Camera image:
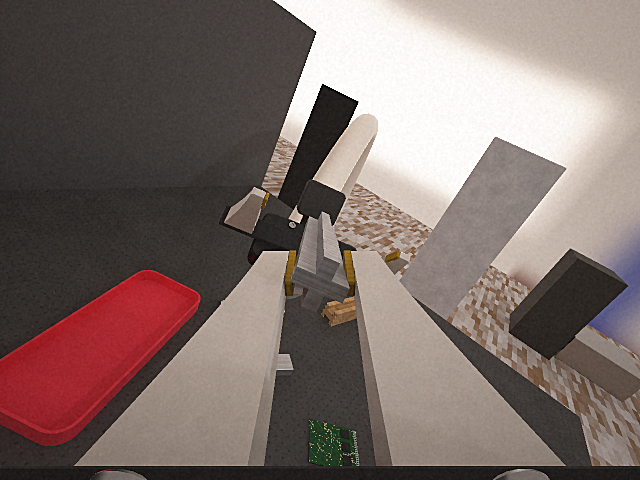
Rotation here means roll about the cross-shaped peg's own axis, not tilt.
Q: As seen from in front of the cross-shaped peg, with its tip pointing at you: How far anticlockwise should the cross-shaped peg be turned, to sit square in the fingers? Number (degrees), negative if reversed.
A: -24.2

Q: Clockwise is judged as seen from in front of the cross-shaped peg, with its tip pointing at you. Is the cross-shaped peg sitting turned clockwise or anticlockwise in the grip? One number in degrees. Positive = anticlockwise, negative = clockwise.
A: 24.2
